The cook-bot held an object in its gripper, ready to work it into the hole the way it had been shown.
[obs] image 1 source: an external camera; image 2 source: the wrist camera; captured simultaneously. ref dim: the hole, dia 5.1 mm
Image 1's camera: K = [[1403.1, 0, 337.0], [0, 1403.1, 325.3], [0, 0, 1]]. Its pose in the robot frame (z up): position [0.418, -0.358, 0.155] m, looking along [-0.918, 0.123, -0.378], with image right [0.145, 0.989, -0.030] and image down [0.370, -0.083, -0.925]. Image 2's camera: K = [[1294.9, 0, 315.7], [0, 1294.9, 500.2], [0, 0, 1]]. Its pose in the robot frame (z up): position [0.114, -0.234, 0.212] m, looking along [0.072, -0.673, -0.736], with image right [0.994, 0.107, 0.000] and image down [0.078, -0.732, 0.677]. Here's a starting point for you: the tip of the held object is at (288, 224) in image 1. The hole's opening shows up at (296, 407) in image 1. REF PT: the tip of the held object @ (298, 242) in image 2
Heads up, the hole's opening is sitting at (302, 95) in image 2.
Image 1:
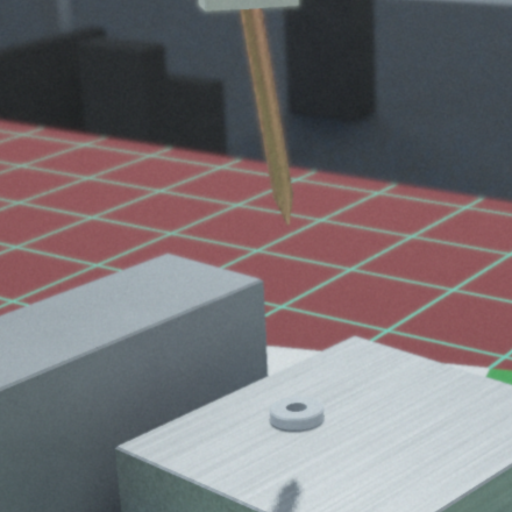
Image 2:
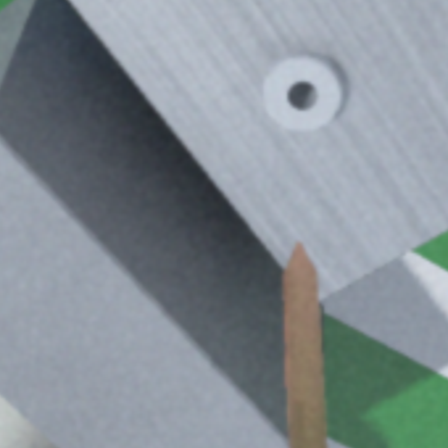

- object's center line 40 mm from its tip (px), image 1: (258, 49)
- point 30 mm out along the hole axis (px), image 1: (291, 287)
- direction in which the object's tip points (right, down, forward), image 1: [0.14, 0.89, 0.43]
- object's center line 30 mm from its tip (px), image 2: (305, 399)
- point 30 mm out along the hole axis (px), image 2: (301, 188)
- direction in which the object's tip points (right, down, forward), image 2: [-0.04, -0.76, 0.64]
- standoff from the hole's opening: 45 mm
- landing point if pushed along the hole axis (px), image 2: (301, 95)
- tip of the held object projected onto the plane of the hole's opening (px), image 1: (296, 407)
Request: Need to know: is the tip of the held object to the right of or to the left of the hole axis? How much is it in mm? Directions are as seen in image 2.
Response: 0 mm
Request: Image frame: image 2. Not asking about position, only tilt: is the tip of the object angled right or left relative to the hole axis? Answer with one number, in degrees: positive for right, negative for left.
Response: -2
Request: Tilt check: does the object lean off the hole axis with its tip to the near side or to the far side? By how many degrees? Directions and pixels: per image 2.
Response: near side, 7°
